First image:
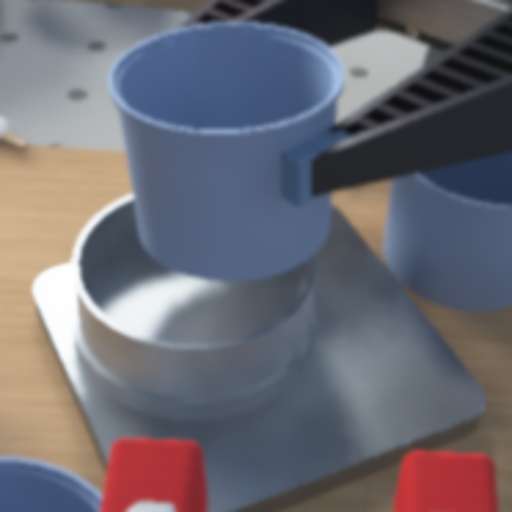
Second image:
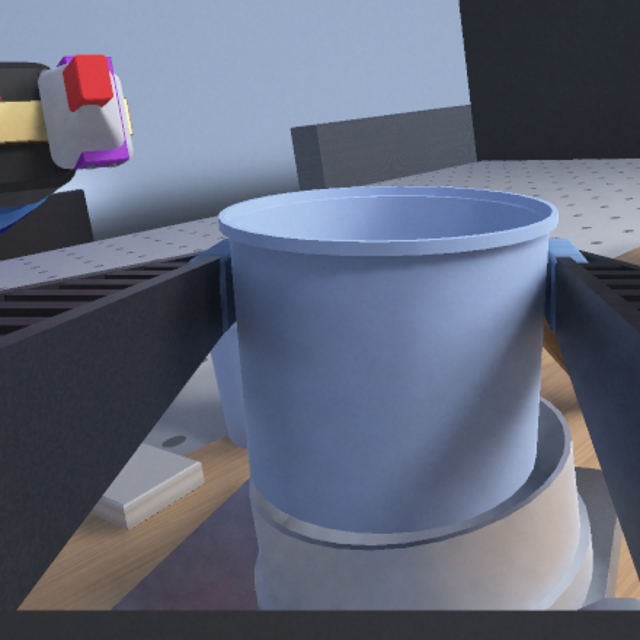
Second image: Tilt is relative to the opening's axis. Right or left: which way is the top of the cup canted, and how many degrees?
Right, 7 degrees
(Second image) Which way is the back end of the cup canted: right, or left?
It's canted right.
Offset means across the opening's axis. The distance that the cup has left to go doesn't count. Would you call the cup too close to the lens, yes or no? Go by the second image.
Yes
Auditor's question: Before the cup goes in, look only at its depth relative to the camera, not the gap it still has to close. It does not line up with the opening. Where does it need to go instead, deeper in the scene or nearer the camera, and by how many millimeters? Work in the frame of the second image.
Deeper in the scene, 13 mm
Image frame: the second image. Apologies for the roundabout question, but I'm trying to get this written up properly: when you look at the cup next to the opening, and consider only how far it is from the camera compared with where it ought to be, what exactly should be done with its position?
Move it farther from the camera
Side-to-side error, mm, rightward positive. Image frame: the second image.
-3 mm
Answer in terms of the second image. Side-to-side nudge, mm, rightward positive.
3 mm
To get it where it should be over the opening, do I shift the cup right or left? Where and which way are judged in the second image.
right
